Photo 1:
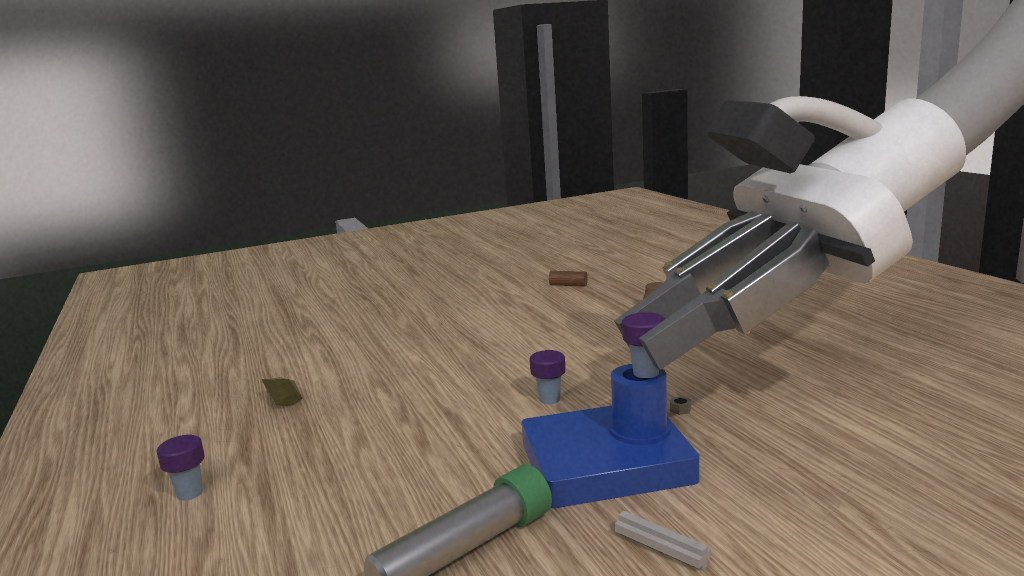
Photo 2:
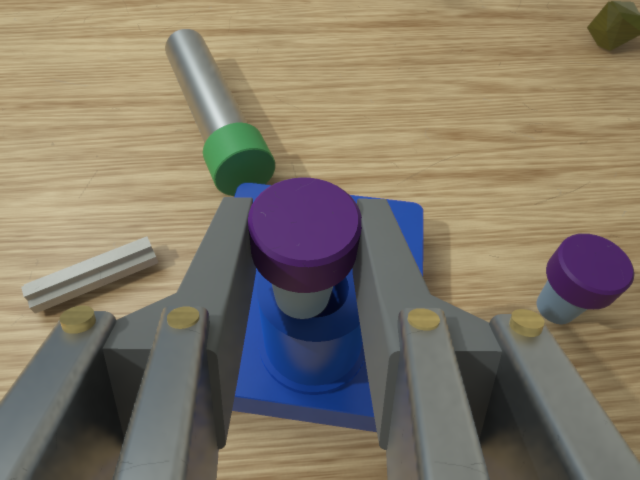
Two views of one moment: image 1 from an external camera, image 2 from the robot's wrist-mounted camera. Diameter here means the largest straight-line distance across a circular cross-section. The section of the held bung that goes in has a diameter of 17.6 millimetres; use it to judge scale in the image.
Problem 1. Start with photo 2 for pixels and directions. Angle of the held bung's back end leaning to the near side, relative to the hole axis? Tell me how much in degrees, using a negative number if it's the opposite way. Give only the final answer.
-1
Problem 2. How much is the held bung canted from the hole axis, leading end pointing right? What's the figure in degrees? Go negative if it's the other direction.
-1
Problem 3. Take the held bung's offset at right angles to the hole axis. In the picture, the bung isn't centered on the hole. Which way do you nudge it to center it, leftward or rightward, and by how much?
Rightward, 3.6 mm
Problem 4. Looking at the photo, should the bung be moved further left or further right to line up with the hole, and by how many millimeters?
Further right, 3.6 mm
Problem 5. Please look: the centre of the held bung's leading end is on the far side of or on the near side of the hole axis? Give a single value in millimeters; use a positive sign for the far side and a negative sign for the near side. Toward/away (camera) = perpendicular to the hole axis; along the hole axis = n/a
-3.3
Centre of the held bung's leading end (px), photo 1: (646, 373)
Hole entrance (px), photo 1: (638, 374)
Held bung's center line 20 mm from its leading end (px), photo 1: (644, 340)
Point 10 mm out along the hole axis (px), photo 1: (638, 358)
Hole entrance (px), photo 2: (315, 287)
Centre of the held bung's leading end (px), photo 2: (302, 294)
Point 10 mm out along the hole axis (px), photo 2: (316, 267)
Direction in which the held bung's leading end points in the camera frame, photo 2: [-0.04, 0.59, 0.80]
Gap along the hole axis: 1.6 mm
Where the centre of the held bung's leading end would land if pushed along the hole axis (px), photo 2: (302, 297)
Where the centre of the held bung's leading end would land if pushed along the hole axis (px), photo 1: (646, 375)
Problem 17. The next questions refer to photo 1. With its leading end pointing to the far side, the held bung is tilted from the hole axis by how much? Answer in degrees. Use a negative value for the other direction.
-1
